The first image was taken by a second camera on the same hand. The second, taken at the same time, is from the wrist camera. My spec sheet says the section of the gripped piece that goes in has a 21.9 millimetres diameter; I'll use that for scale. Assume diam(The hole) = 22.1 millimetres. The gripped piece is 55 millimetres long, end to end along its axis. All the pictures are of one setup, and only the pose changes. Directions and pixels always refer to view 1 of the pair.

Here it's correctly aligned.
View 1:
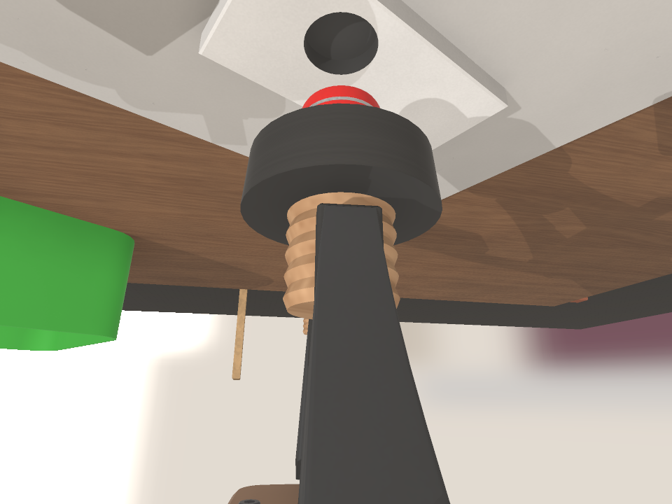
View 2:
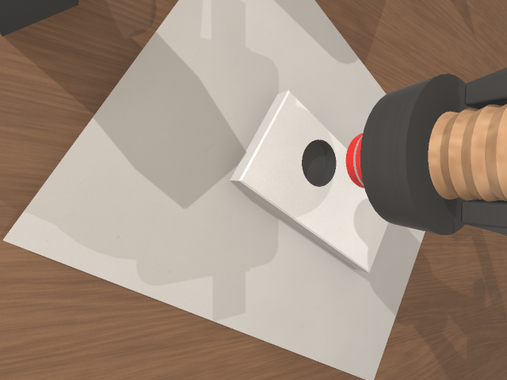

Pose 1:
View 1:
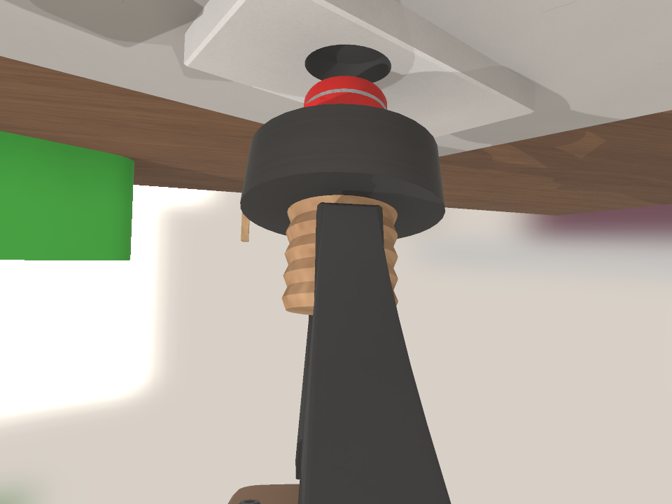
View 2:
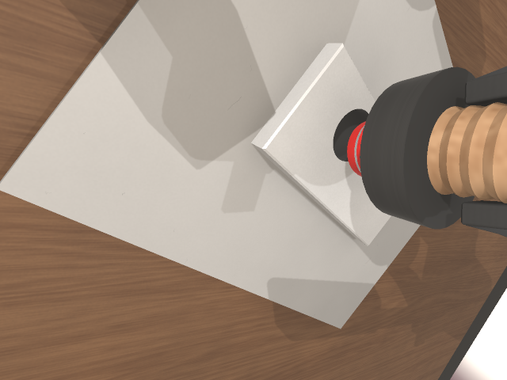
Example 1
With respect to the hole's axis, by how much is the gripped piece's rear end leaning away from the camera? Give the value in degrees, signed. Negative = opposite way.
-14
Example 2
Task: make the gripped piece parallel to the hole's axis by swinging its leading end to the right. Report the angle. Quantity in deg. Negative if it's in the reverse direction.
1
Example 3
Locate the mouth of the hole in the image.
(347, 67)

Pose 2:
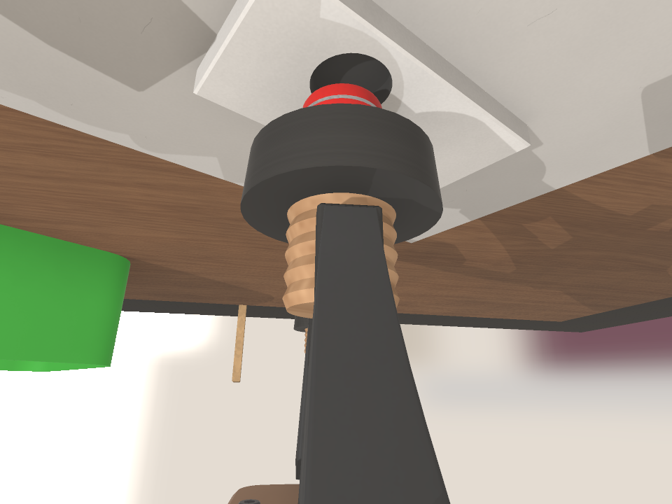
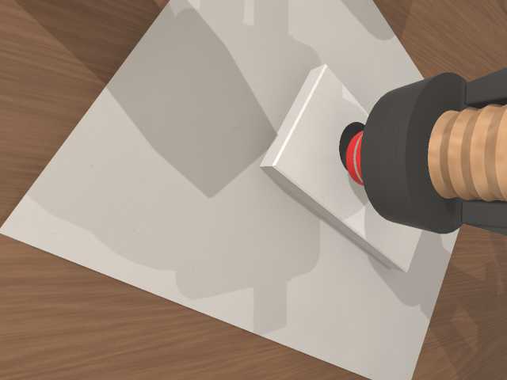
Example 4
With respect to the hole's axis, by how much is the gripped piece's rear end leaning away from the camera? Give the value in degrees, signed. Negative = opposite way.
1
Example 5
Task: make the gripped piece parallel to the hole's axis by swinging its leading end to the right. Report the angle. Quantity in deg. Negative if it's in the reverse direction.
0
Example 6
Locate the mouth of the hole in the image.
(350, 86)

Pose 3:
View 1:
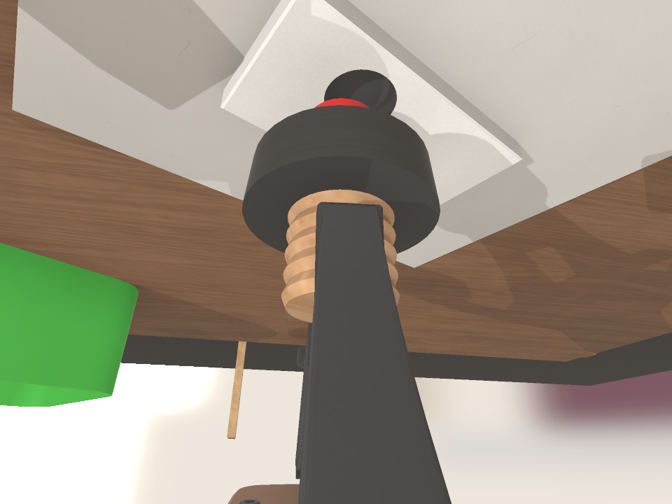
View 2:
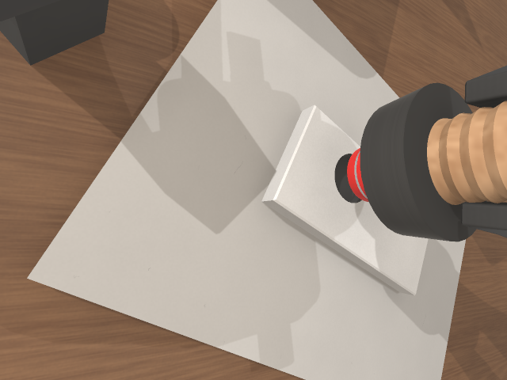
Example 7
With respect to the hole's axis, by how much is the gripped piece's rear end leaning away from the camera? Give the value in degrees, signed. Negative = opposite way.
0
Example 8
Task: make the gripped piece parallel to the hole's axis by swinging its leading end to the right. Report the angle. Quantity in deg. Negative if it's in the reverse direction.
0
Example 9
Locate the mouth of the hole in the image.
(360, 101)
